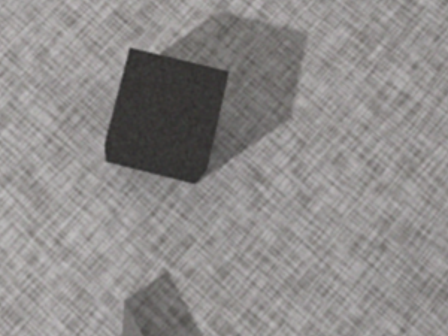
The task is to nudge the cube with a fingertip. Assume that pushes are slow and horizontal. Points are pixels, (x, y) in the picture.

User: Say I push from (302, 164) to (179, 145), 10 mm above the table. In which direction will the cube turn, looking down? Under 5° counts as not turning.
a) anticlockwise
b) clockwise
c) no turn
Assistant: b

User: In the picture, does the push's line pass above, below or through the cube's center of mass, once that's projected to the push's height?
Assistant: Below it

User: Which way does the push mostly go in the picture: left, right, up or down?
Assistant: left
